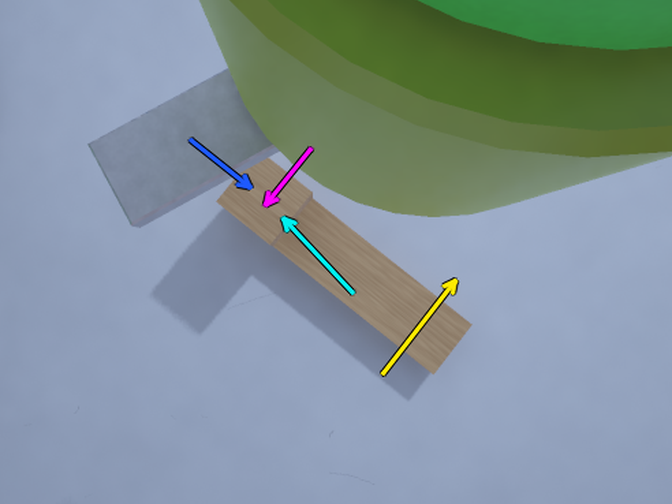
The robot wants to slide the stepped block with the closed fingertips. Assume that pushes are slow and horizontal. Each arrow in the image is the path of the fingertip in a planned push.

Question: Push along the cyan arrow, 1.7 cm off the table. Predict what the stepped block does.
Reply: It slides along with almost no turn.
